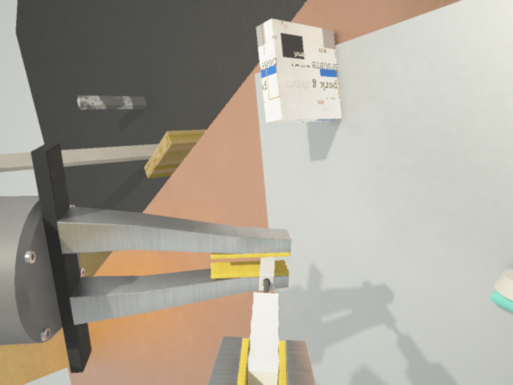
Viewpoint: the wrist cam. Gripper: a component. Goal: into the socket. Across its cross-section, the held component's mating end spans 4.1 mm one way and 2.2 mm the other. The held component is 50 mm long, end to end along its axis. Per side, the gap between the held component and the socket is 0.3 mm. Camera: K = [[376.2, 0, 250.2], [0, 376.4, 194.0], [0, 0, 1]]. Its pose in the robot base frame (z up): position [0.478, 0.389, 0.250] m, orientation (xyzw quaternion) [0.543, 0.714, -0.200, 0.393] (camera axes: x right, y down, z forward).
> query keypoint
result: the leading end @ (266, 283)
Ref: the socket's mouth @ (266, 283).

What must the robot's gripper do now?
It's lined up and straight, so push it straight in.
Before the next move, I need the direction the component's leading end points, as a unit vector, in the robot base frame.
[0.00, -0.74, -0.67]
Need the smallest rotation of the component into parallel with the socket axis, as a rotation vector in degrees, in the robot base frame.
[0, 0, 0]
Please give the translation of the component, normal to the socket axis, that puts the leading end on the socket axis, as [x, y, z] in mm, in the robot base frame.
[0.0, 0.0, 0.0]
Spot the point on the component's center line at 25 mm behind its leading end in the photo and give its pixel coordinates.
(264, 324)
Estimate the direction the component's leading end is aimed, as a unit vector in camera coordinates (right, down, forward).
[0.06, -0.34, 0.94]
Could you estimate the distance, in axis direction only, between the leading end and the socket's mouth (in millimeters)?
0.1
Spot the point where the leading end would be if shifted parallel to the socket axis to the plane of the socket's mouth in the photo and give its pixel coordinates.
(266, 283)
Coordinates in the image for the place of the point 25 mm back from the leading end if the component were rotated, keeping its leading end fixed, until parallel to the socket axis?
(264, 324)
